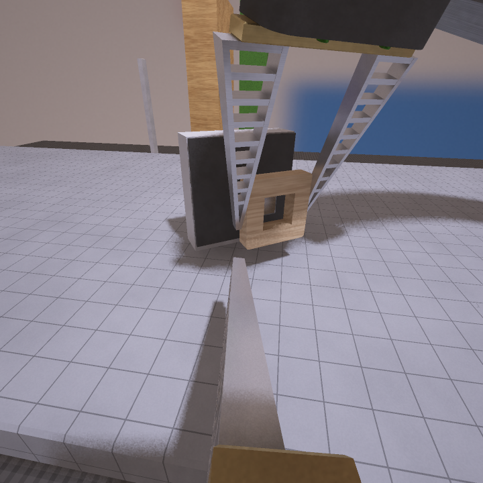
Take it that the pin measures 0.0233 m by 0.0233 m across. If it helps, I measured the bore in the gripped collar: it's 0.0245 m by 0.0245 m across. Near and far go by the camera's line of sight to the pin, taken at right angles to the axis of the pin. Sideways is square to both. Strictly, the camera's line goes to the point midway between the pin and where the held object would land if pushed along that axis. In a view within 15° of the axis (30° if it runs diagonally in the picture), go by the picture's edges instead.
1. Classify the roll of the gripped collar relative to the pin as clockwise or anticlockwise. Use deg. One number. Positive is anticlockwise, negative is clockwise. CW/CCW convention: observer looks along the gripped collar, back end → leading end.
0

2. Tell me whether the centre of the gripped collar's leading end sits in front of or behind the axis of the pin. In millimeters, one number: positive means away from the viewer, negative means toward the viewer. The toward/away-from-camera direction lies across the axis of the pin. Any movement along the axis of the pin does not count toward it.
-0.1

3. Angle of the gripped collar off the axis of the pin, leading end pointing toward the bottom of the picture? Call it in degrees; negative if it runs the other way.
0
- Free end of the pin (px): [264, 202]
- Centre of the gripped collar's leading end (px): [270, 206]
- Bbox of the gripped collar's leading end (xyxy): [239, 168, 302, 243]
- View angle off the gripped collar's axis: 38°
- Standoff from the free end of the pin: 9.4 mm
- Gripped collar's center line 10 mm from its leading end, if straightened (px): [277, 211]
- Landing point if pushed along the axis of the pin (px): [264, 202]
